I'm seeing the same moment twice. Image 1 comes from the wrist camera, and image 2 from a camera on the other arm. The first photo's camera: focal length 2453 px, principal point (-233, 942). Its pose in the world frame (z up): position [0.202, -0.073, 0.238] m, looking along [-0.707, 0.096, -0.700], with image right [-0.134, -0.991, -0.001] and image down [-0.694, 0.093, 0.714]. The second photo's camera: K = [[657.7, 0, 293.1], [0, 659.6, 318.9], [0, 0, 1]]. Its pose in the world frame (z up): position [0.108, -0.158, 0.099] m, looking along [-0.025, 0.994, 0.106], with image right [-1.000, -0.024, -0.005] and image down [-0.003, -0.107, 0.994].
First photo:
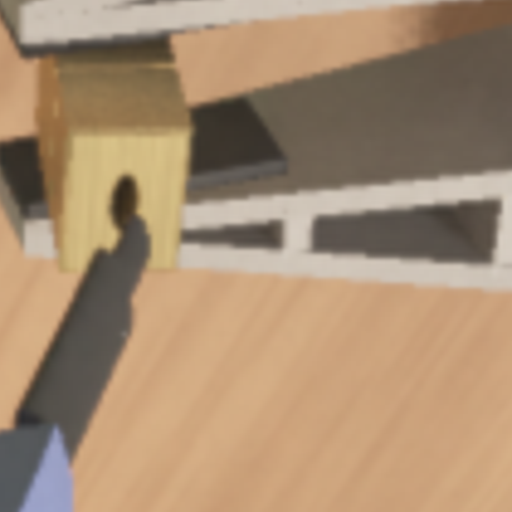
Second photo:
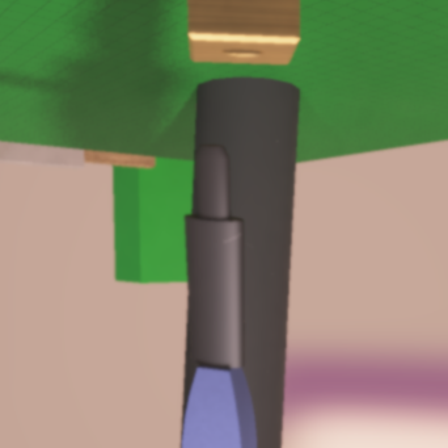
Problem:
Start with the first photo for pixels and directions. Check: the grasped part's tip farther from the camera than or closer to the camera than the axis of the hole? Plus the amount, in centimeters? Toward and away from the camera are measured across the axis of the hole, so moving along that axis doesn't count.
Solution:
Closer, 0.33 cm
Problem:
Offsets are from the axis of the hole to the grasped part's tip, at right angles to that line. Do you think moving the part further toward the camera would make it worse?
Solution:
Yes
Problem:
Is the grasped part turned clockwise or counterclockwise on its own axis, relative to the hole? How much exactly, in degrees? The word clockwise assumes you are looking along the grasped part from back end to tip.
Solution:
Counterclockwise, 18.2°
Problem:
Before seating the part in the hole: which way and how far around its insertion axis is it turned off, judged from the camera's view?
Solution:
counterclockwise 18.2°
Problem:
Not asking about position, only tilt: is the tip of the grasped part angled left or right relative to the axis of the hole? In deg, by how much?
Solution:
Right, 19.3°
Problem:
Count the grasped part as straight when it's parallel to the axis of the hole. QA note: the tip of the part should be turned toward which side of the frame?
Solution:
Left
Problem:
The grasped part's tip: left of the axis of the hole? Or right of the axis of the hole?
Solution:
Right
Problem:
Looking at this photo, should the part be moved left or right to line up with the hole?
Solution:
It should be moved left.
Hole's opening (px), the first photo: (124, 203)
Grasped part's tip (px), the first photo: (142, 231)
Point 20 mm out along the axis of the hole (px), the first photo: (155, 359)
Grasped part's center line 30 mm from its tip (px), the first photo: (21, 487)
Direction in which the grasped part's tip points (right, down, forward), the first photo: [0.34, -0.69, 0.64]
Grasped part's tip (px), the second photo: (211, 145)
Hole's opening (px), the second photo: (242, 52)
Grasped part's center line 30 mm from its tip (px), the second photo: (218, 385)
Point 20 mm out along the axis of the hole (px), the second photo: (244, 242)
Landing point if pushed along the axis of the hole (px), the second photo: (210, 51)
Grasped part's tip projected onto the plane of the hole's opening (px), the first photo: (127, 160)
